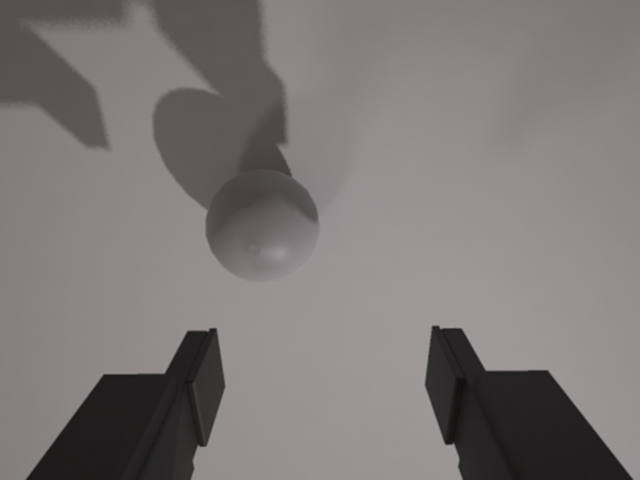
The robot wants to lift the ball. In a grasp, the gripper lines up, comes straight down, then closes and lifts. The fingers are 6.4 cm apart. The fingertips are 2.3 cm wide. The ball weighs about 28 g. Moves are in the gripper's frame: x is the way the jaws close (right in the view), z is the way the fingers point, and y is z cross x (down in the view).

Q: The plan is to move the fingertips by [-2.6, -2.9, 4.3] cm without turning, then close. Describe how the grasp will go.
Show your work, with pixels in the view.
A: Open fingertips: [173, 222] and [338, 220]
Their height above the table: 2.7 cm
Way in: clear.
The fingers overlap it by 1.8 cm from their tips.
Width at the pads: 4.3 cm
Once gripped, the pads press on it about 10° from head-on.
Weight: about 28 g
Center of mass: [263, 226], 0.4 cm horizontally from the middle of where it's gripped
The pads can hold that.
Answer: It's held firmly, and lifts cleanly.

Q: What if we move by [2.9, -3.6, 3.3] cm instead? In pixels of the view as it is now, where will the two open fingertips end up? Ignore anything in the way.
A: [313, 211] and [494, 209]

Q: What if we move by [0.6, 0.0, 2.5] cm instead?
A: [255, 312] and [427, 310]

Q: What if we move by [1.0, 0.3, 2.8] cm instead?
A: [266, 314] and [434, 312]

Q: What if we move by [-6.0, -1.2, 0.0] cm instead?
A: [16, 328] and [229, 325]

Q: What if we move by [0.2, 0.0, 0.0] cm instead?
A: [227, 357] and [432, 355]

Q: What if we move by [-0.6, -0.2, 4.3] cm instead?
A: [231, 283] and [385, 282]

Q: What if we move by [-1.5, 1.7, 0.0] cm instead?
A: [183, 399] and [377, 397]

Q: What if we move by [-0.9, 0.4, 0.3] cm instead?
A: [197, 360] and [395, 358]
